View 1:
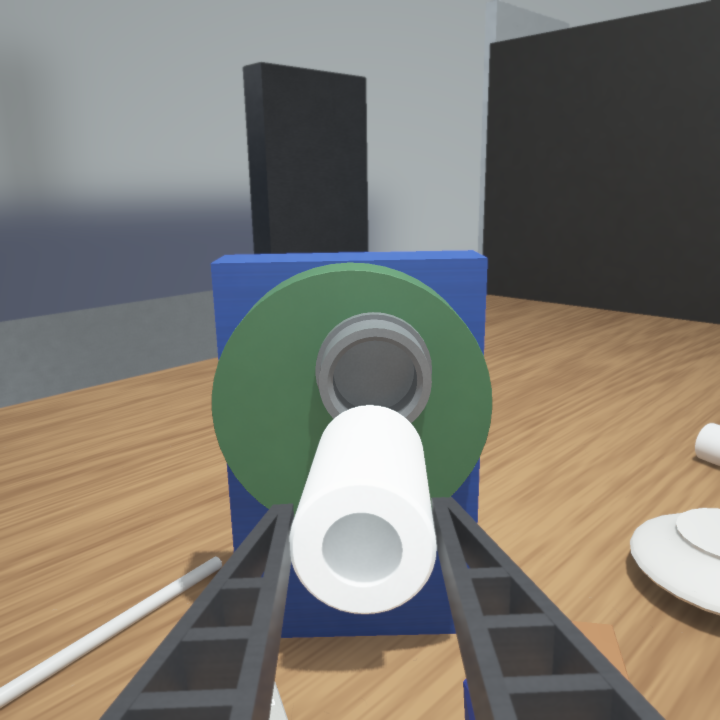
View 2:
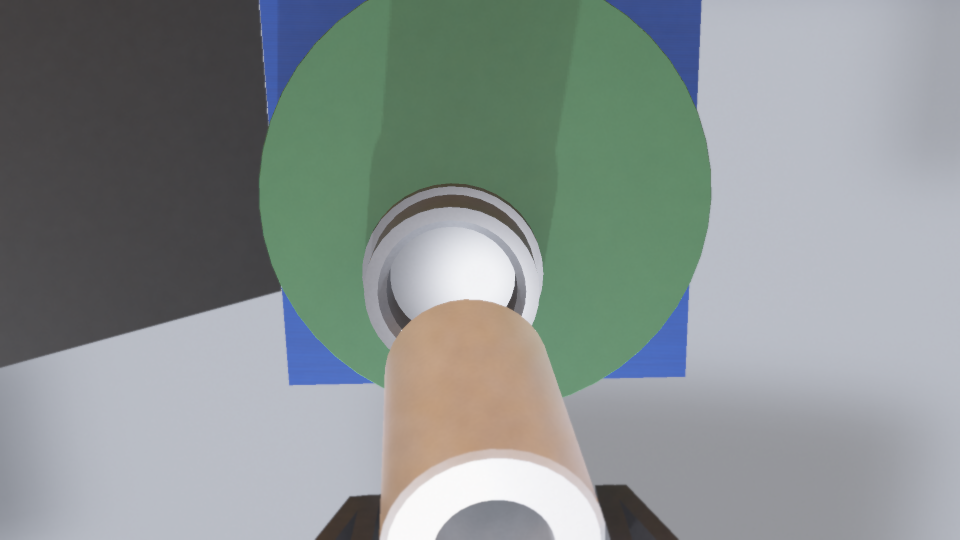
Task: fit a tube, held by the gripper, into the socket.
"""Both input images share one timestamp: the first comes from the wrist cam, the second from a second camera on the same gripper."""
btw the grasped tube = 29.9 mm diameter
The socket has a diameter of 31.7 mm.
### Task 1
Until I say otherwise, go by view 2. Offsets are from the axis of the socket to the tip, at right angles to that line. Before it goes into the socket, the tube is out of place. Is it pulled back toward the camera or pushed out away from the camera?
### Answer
Pulled back
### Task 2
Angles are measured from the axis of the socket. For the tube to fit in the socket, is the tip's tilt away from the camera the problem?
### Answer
No
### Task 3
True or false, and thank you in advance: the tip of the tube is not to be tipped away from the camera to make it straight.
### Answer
False
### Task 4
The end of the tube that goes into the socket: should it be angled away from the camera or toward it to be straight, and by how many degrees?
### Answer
Away from the camera, 4°
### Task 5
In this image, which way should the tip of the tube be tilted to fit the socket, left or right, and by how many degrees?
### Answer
Right, 4 degrees
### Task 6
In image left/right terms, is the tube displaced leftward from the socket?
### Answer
No
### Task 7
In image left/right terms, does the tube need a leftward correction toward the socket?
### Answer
Yes
